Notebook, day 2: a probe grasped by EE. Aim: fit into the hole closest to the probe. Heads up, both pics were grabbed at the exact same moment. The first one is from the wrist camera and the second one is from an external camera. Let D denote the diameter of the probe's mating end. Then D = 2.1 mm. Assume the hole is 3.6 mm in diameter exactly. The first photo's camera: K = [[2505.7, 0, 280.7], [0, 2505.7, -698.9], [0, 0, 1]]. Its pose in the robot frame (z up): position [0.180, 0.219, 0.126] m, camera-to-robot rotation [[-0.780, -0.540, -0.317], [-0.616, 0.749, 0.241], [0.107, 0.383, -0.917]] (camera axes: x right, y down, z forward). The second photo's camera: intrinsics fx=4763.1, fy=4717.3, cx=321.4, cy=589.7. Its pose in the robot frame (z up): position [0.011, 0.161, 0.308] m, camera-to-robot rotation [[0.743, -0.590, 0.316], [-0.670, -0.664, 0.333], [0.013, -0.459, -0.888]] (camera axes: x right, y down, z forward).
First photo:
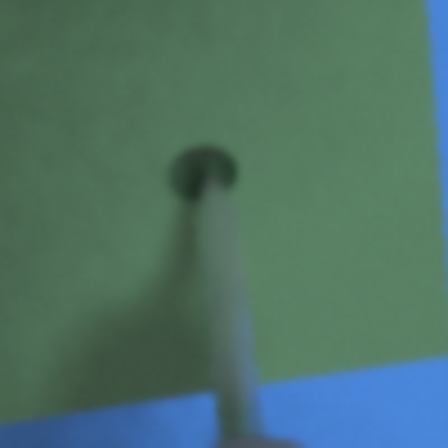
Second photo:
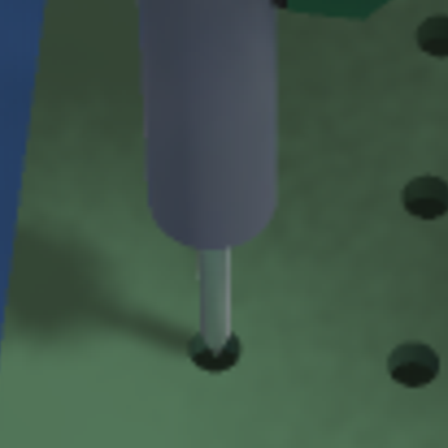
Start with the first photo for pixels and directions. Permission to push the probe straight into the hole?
Yes. It's lined up and straight, so slide it straight in.
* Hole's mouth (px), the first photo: (202, 174)
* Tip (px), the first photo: (211, 172)
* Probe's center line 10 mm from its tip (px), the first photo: (228, 323)
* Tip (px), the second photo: (216, 353)
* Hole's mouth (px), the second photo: (214, 349)
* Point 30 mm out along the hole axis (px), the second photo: (211, 111)
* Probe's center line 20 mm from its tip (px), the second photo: (212, 199)
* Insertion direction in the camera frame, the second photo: [-0.01, 0.46, 0.89]
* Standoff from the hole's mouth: 0.2 mm
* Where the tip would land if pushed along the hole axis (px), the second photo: (216, 355)
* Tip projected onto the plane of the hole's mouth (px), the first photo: (210, 170)
